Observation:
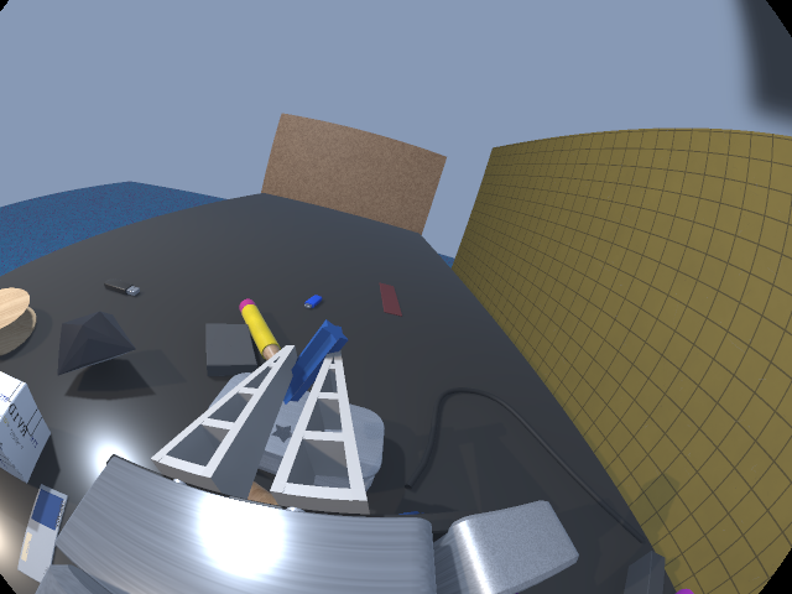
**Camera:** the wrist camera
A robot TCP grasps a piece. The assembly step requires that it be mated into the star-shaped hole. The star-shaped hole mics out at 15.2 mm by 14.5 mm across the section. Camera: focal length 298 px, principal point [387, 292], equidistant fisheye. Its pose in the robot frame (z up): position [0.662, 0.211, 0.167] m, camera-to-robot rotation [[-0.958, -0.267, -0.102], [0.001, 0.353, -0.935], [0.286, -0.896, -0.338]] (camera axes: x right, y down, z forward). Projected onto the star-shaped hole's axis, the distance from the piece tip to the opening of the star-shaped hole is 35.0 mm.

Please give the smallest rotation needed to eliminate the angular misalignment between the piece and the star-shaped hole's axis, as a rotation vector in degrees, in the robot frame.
[0, 21, 0]
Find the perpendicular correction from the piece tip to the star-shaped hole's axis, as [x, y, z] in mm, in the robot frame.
[-0.7, -3.0, 0.0]
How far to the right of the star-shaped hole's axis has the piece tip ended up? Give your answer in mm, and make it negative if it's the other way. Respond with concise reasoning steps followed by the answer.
Tip at [285, 394], star-shaped hole at [283, 432]
Gap along the axis ≈ 35.0 mm
Pushed straight in, it lands at [281, 436]
Its miss has a component of 2.1 px to the left
Scale that way ≈ 1.68 px/mm
Offset = 2.1 / 1.68 = 1.2 mm
Answer: -1.2
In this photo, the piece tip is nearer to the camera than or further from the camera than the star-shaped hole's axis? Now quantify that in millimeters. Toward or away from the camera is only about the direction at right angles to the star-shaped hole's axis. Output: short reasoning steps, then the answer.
Tip at [285, 394], star-shaped hole at [283, 432]
Gap along the axis ≈ 35.0 mm
Pushed straight in, it lands at [281, 436]
Its miss has a component of 3.6 px nearer to the camera
Scale that way ≈ 1.27 px/mm
Offset = 3.6 / 1.27 = 2.8 mm
Answer: 2.8 mm nearer
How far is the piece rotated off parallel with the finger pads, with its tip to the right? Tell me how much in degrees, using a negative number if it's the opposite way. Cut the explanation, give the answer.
-40
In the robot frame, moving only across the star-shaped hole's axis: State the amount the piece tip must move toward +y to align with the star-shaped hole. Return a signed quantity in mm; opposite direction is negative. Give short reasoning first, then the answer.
Move to the right ≈ 1.2 mm, along [-0.98, -0.18, 0.00]
Move further from the camera ≈ 2.8 mm, along [0.18, -0.98, 0.00]
y: 1.2 × -0.18 + 2.8 × -0.98 = -3.0 mm
Answer: -3.0
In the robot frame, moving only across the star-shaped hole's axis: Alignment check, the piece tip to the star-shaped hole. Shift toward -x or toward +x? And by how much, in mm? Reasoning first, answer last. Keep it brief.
Move to the right ≈ 1.2 mm, along [-0.98, -0.18, 0.00]
Move further from the camera ≈ 2.8 mm, along [0.18, -0.98, 0.00]
x: 1.2 × -0.98 + 2.8 × 0.18 = -0.7 mm
Answer: 0.7 mm -x
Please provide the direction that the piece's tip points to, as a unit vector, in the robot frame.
[0.36, 0.01, -0.93]
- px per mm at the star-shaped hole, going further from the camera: 1.3
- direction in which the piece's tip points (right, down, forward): [-0.61, 0.74, 0.27]
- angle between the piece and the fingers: 91°
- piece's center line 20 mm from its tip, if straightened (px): [290, 364]
